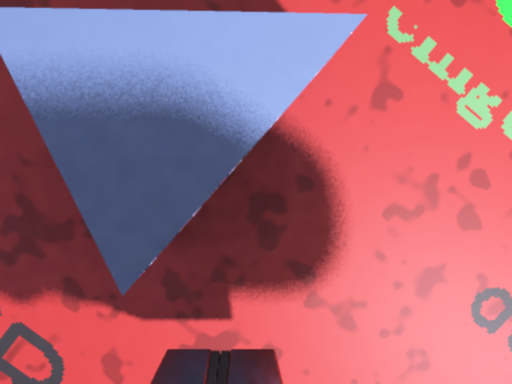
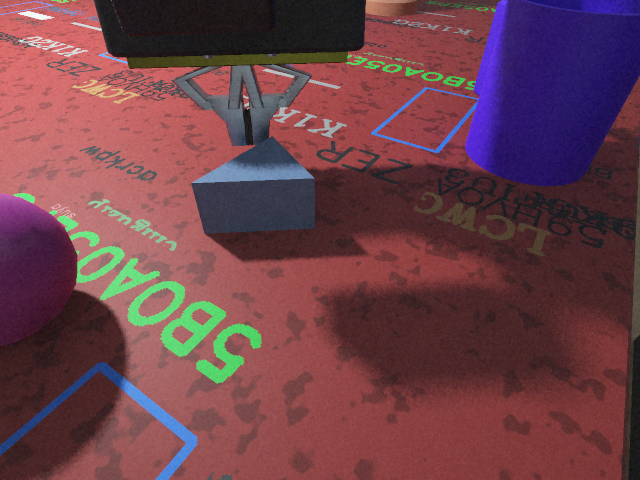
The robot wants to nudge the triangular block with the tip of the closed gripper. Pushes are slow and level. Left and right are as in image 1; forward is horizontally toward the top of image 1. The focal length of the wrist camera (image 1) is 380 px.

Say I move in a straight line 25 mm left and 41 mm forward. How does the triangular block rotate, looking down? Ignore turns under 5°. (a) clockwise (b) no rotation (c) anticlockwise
a
